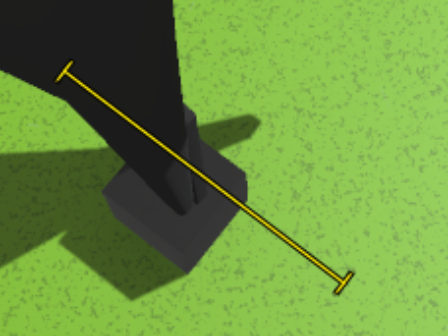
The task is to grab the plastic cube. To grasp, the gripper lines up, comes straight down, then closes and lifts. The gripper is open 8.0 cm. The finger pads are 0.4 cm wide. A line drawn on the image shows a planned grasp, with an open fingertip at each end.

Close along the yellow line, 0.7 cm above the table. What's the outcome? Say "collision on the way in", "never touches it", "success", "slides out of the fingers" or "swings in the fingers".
success
